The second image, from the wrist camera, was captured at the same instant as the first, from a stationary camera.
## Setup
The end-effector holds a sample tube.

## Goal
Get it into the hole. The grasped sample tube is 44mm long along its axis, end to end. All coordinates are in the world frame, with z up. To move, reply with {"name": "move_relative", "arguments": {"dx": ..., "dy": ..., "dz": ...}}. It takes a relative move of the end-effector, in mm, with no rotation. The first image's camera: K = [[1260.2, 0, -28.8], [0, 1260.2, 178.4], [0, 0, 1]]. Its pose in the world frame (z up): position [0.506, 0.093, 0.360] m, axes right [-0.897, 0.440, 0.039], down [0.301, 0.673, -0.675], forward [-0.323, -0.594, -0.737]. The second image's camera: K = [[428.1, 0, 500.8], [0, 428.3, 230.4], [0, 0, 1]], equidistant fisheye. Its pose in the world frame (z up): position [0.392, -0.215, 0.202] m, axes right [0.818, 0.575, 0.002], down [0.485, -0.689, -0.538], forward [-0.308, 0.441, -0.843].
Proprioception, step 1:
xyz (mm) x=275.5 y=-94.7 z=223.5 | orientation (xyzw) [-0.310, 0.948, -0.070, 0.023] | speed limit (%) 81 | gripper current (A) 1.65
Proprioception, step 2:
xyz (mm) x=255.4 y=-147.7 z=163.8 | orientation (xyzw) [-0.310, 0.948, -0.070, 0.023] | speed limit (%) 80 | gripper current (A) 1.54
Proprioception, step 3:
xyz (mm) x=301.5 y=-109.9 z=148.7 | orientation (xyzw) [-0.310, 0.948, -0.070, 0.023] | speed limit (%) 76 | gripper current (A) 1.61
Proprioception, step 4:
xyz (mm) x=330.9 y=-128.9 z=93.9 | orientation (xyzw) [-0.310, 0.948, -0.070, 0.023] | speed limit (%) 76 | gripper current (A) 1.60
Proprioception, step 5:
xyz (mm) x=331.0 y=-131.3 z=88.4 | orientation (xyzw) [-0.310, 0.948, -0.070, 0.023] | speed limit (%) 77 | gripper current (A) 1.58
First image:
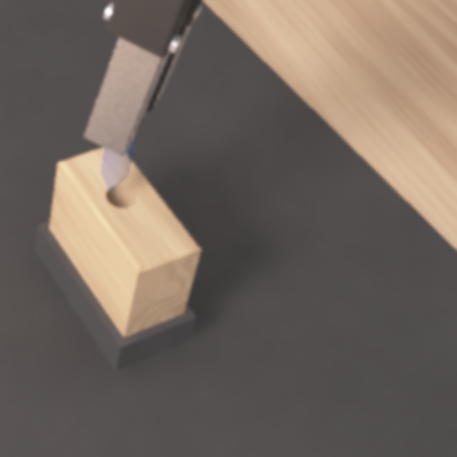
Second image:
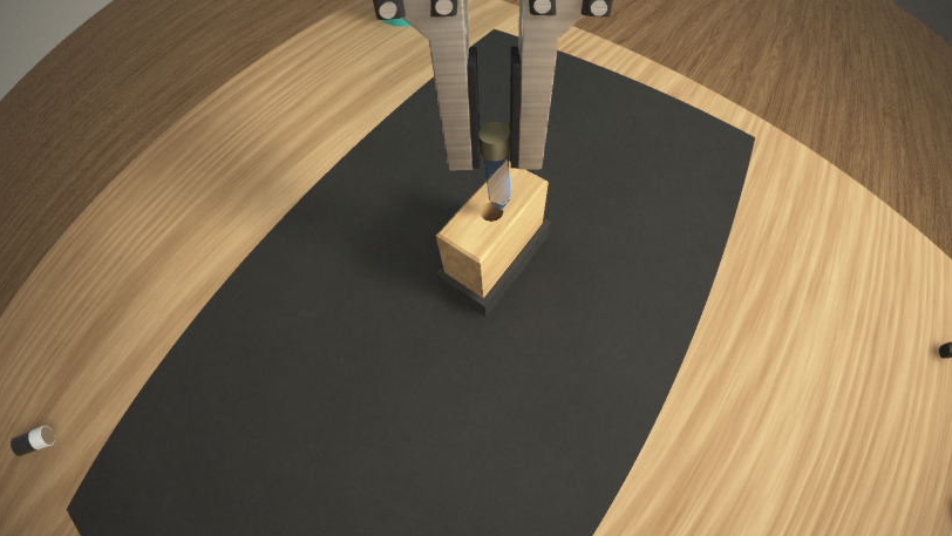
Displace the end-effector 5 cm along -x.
{"name": "move_relative", "arguments": {"dx": -50.0, "dy": 0.0, "dz": 0.0}}
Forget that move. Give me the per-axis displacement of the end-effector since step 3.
x=29.5 y=-21.4 z=-60.3
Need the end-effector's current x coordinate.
331.0 mm
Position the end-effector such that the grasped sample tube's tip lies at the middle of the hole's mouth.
{"name": "move_relative", "arguments": {"dx": -4.8, "dy": -0.1, "dz": -6.2}}
